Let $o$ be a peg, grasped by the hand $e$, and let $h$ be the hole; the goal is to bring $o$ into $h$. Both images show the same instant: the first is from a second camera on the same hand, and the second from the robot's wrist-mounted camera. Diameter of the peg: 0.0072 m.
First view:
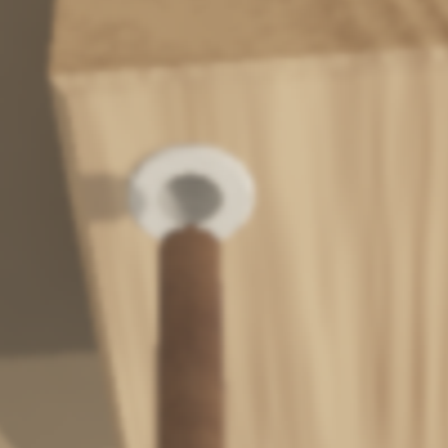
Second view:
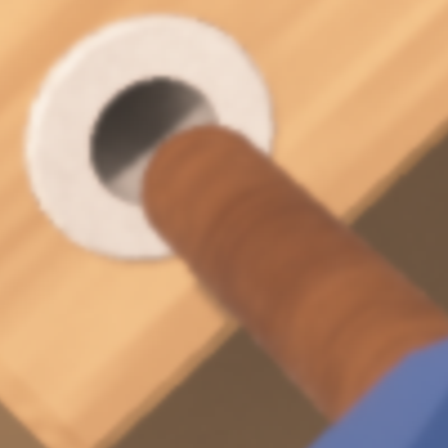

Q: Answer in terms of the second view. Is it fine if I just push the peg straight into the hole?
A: Yes. It's lined up and straight, so push it straight in.
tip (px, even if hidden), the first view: x=189, y=246
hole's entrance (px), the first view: x=190, y=199
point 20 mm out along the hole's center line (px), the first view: x=190, y=320
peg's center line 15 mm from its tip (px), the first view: x=189, y=340
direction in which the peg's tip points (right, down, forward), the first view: [0.00, -0.70, 0.71]
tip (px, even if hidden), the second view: x=201, y=184
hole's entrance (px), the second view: x=155, y=142
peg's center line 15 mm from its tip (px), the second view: x=295, y=276
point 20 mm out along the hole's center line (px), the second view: x=273, y=256
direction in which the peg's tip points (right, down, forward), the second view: [-0.45, -0.25, 0.86]
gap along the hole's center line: 8.0 mm
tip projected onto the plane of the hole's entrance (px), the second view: x=157, y=141
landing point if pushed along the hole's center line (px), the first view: x=189, y=200
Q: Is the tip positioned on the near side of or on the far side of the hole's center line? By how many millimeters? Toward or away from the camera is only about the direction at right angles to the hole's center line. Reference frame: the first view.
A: 0.1 mm to the far side
